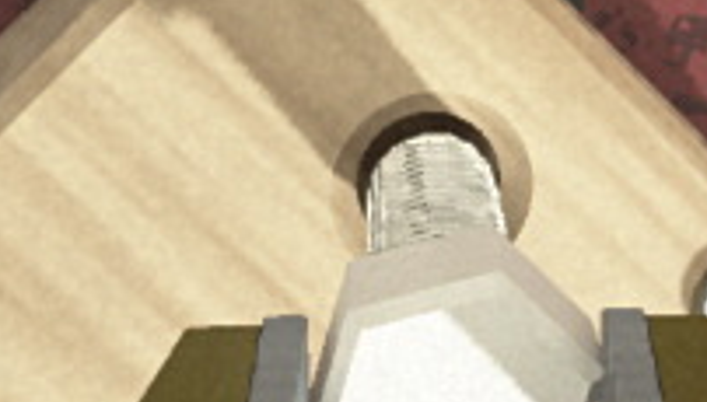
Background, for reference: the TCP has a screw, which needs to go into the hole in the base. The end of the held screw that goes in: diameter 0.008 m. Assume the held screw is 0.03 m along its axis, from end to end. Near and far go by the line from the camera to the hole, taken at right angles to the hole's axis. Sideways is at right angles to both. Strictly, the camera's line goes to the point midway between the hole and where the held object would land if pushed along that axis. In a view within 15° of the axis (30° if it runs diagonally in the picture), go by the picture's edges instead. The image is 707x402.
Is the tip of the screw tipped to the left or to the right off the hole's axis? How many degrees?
6° right
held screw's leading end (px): [432, 193]
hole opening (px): [432, 190]
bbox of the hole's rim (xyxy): [359, 119, 504, 260]
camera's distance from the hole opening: 12.0 cm
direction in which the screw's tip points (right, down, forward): [-0.10, -0.18, 0.98]

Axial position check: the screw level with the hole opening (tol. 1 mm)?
yes
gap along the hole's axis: 0.5 mm
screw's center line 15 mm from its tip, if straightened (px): [471, 285]
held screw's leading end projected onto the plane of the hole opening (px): [430, 190]
